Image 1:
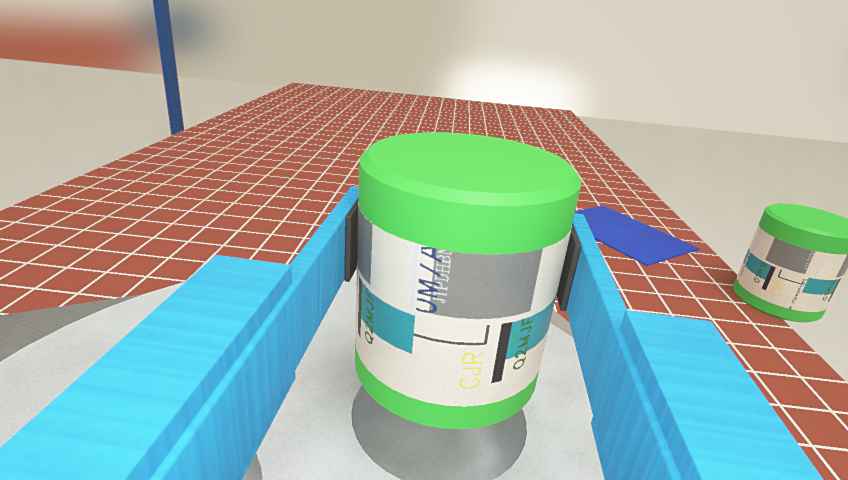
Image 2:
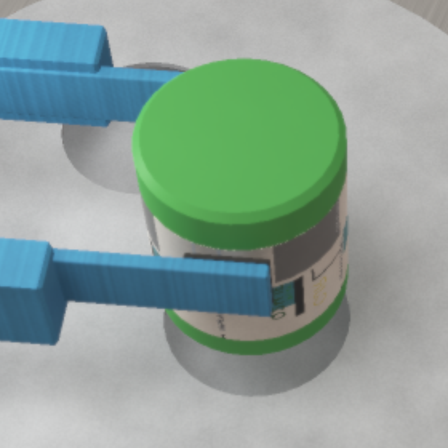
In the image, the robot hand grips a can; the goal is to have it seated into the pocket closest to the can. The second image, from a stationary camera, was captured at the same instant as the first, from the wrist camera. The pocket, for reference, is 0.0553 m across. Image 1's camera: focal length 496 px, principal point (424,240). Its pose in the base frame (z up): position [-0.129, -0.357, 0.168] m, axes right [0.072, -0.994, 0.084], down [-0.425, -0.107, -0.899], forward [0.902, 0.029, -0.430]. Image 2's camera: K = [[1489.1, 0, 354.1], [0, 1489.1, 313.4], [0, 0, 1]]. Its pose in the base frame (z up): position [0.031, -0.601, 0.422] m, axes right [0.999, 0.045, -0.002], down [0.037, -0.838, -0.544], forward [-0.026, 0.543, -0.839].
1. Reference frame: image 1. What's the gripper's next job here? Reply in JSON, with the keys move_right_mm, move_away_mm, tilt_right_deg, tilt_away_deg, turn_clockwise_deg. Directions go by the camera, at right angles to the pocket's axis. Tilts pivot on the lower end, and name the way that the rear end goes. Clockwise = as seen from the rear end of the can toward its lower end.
{"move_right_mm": 0.1, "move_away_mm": 0.0, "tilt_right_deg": 0, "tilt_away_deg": 0, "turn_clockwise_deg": 0}
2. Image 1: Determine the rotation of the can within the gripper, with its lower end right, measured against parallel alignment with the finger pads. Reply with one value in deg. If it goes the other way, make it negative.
0
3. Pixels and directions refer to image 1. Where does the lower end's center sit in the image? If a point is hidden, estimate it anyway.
(445,364)
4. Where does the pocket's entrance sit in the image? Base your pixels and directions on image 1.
(439,412)
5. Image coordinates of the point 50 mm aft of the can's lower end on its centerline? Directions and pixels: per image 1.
(463,210)
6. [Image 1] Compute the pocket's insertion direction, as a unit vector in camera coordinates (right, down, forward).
[-0.08, 0.90, 0.43]
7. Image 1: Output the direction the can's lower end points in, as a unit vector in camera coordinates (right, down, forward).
[-0.08, 0.90, 0.43]
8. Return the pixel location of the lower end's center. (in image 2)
(253,278)
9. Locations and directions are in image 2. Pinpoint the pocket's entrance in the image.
(257,315)
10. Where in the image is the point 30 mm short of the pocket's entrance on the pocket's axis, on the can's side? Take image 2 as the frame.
(251,257)
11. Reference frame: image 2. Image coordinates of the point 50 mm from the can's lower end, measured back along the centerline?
(242,168)
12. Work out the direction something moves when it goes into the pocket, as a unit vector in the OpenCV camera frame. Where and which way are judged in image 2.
[0.00, 0.54, 0.84]
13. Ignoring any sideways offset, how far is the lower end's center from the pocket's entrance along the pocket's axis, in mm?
19.1 mm
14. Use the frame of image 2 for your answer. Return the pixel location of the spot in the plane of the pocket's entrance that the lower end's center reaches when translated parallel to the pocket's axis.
(257,315)
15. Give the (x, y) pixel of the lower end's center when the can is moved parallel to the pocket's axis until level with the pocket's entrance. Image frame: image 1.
(439,412)
